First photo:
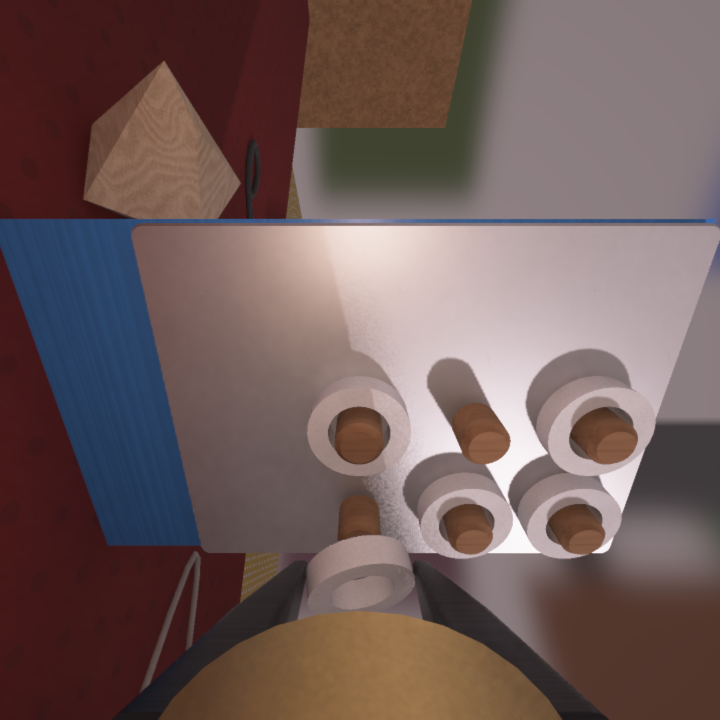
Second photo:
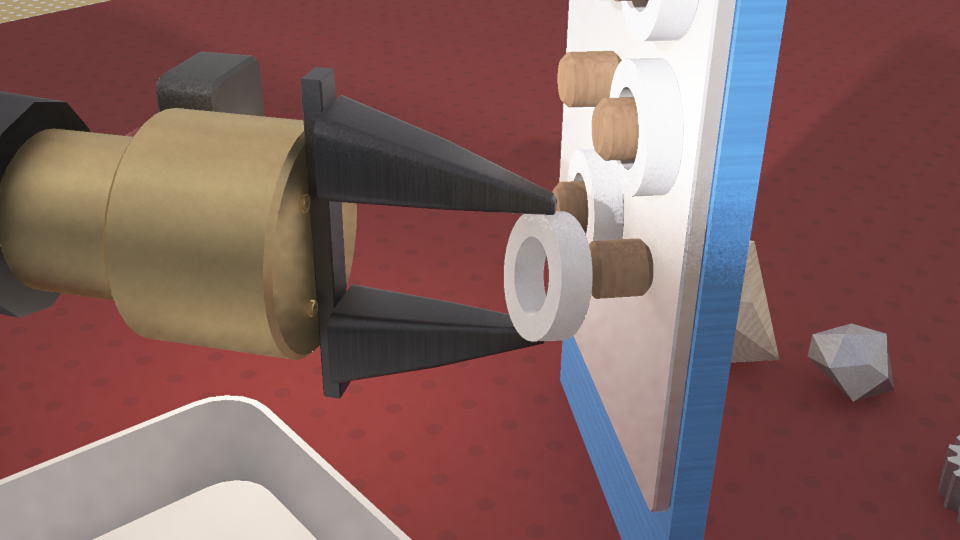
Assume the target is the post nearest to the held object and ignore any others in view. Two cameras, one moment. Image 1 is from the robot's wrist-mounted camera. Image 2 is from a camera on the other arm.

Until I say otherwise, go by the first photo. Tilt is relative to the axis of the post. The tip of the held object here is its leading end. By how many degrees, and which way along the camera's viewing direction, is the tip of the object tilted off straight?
12.0° toward the camera
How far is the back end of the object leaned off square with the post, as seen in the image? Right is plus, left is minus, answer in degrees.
10.4°
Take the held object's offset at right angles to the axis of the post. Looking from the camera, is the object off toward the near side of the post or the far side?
Far side
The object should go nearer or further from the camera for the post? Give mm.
Nearer, 1 mm.
